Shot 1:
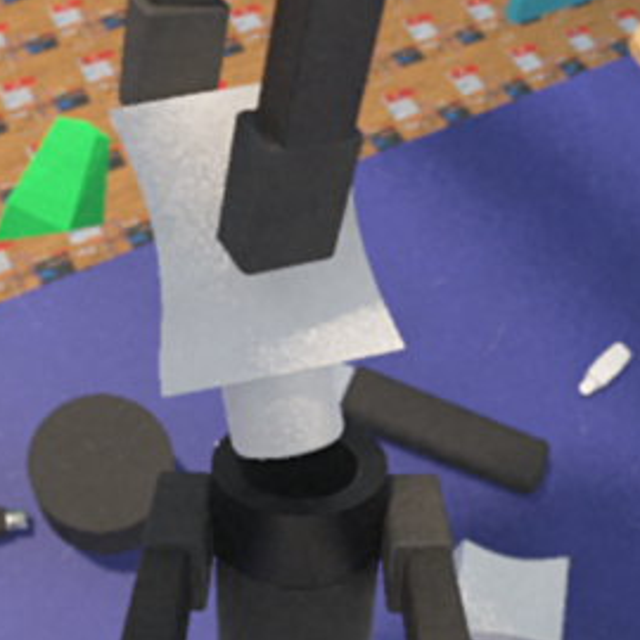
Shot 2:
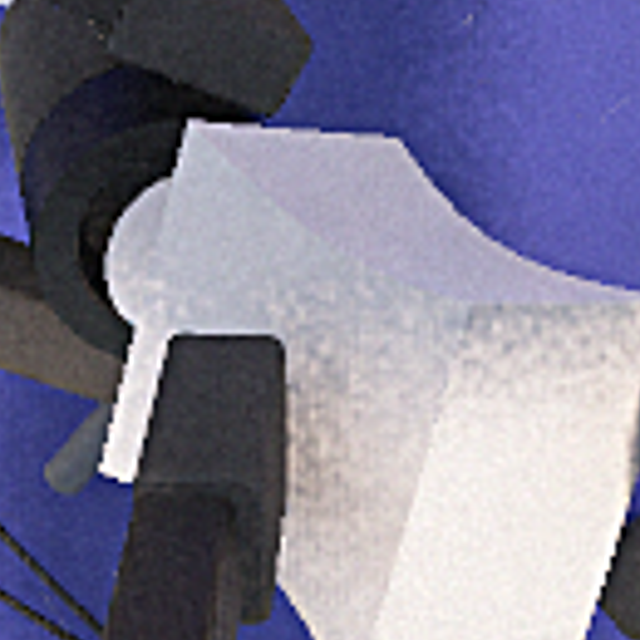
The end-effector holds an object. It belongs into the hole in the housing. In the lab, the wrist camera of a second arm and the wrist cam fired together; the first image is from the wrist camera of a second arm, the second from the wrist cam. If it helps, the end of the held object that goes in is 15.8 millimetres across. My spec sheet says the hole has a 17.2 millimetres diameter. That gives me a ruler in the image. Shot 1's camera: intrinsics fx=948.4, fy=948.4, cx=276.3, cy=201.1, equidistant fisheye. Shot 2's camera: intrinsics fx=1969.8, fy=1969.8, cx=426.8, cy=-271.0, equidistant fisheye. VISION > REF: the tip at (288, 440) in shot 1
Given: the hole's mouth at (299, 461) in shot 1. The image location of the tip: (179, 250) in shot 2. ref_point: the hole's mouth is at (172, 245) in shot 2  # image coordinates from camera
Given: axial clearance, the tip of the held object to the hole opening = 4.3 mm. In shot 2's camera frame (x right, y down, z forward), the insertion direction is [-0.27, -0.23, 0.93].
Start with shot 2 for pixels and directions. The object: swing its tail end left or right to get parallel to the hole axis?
Left
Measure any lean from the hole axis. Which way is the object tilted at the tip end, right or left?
Left
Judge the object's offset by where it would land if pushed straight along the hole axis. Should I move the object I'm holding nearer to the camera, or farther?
I should move it farther.
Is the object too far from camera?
No
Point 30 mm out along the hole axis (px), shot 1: (304, 272)
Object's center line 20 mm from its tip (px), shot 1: (263, 303)
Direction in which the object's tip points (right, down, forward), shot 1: [0.18, 0.98, 0.03]
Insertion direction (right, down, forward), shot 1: [-0.01, 0.94, 0.34]
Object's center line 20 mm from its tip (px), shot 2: (302, 342)
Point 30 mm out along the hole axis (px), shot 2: (233, 422)
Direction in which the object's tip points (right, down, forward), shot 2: [-0.60, -0.18, 0.78]
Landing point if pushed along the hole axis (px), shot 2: (171, 228)
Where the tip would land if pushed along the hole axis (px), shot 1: (288, 464)
